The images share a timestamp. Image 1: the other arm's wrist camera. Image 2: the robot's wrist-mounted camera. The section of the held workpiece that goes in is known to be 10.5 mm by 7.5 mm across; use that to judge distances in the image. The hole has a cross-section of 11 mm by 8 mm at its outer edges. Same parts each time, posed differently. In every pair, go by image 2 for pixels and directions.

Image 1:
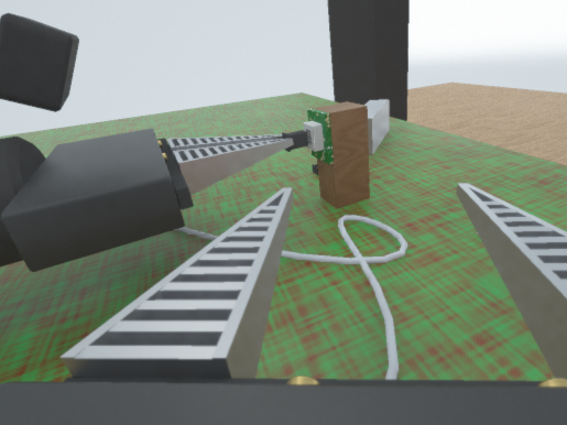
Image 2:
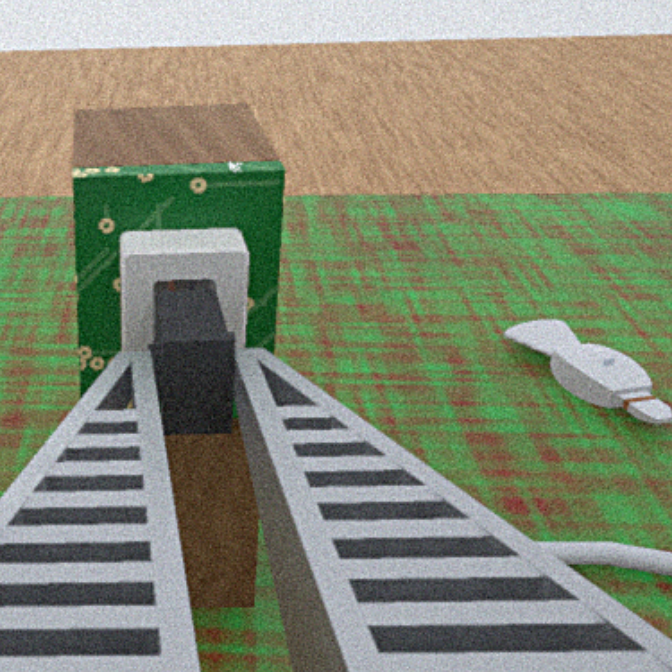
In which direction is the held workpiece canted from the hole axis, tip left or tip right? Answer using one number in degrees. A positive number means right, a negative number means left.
0

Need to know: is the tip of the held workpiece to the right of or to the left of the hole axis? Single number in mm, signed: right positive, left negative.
0

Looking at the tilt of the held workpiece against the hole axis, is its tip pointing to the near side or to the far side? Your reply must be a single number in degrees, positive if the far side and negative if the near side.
0

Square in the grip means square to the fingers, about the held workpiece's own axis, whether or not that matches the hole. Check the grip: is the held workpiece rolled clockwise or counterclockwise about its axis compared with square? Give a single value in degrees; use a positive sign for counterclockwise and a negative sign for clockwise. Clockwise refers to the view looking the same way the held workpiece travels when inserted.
0

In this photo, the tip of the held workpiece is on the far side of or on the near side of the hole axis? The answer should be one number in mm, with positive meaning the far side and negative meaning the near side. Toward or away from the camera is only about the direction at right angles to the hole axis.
0
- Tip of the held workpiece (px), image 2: [186, 328]
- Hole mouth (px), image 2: [184, 319]
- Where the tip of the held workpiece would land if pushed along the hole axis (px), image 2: [184, 319]

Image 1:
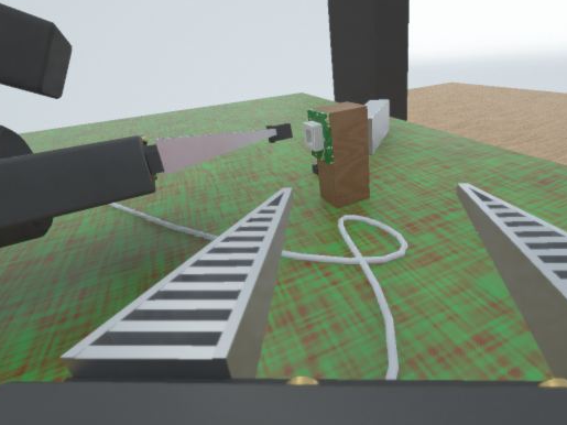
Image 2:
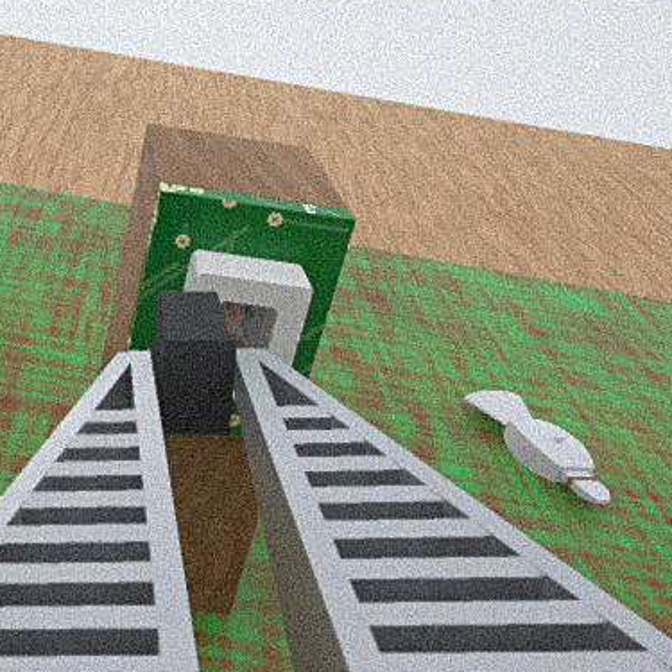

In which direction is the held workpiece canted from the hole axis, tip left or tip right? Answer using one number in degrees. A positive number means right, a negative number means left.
0

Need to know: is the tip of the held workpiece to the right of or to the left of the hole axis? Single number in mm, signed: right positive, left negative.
-6

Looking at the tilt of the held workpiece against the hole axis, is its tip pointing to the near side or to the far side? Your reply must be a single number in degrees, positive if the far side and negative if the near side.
0

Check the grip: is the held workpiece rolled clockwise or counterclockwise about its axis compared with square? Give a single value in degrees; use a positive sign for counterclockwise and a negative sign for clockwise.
-2

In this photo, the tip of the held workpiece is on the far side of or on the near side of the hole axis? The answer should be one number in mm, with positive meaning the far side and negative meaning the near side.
-9
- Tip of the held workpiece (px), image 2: [185, 328]
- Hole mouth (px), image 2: [240, 340]
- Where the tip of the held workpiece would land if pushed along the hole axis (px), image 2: [179, 296]

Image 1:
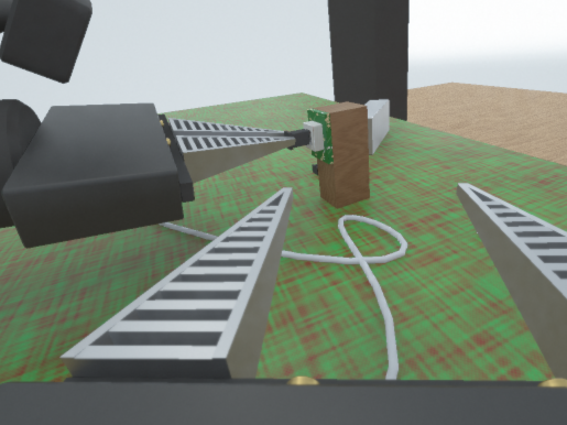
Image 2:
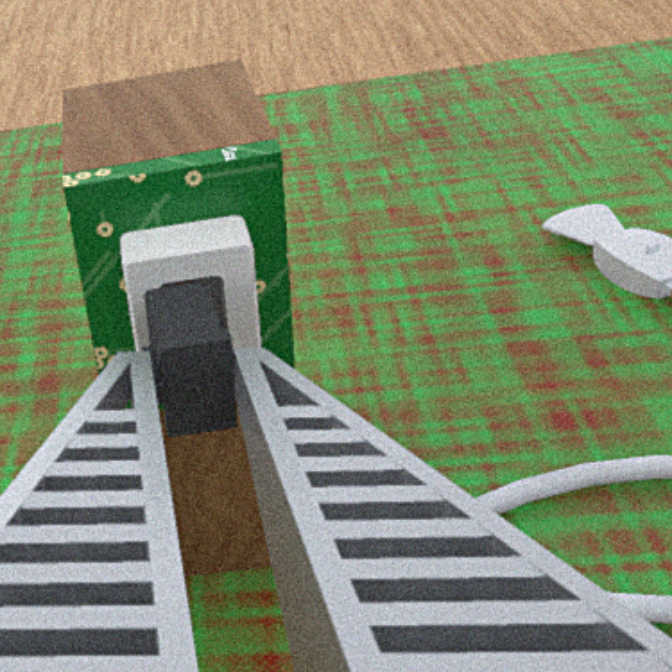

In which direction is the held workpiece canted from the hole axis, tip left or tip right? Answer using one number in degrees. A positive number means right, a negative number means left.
-4

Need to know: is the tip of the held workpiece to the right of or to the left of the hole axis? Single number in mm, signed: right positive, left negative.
-2

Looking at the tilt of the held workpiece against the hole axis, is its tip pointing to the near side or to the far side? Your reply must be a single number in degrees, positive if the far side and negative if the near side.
2

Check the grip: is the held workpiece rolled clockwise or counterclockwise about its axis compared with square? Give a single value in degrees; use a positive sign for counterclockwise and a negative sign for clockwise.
5
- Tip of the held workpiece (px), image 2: [176, 321]
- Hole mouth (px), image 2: [194, 317]
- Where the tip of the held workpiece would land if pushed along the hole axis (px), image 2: [176, 319]
